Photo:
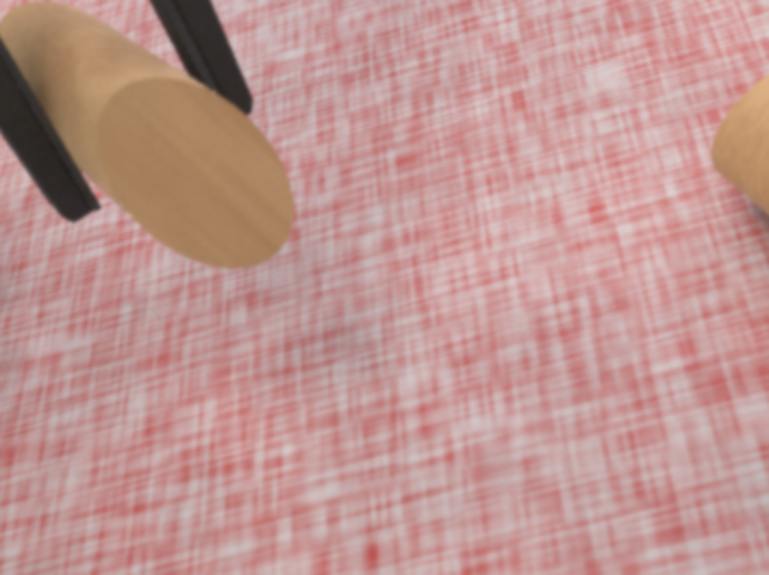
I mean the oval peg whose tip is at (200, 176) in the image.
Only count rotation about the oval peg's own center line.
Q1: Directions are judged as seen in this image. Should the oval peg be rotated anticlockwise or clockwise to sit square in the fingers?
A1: Clockwise
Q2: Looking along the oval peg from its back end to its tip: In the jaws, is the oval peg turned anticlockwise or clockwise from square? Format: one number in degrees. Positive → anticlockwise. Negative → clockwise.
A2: -18
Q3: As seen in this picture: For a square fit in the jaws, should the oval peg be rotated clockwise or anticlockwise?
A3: Clockwise
